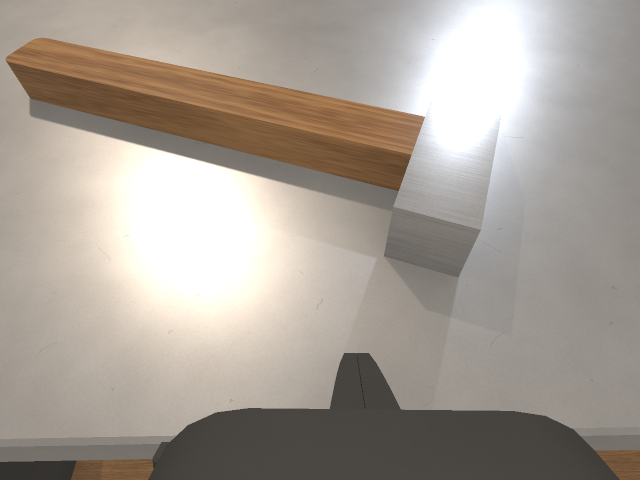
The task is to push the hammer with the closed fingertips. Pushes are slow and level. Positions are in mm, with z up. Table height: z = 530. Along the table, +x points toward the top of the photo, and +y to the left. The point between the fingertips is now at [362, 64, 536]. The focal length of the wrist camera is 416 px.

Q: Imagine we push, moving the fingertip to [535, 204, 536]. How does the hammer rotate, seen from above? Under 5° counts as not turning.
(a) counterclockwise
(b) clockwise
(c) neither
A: b

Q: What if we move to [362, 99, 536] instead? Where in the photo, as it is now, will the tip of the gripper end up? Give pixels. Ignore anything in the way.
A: [255, 363]

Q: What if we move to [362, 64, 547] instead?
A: [358, 351]
